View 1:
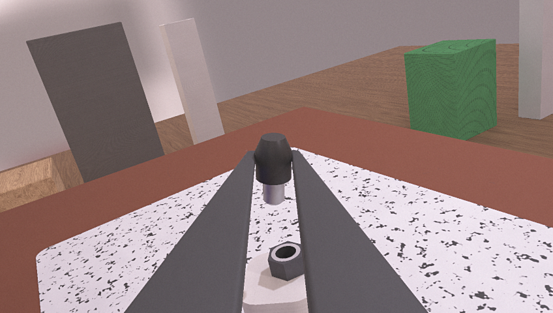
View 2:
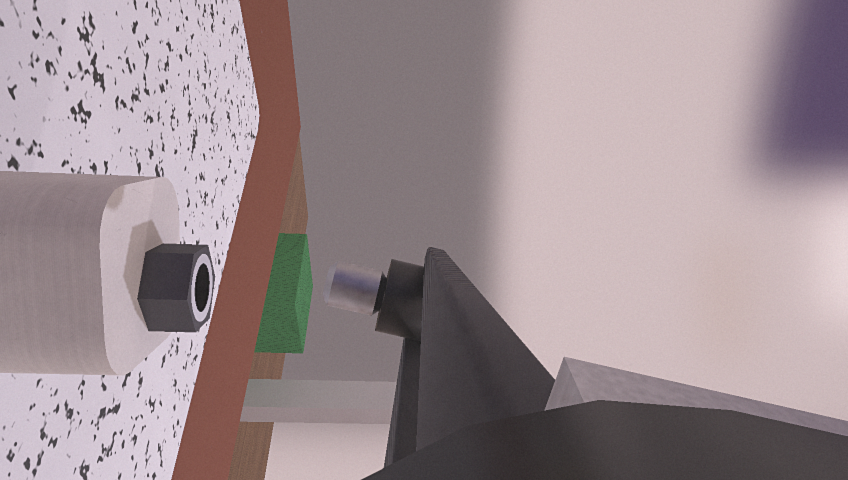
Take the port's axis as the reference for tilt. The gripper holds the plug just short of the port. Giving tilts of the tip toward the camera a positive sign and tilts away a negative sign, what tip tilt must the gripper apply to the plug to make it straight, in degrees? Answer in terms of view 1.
+3.5°

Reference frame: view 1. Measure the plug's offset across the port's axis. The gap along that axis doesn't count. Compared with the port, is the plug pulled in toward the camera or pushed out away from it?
Pushed out

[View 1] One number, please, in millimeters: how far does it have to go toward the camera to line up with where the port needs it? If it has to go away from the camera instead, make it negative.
+4.7 mm

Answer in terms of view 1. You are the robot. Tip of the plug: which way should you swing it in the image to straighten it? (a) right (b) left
a

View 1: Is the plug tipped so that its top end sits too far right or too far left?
right
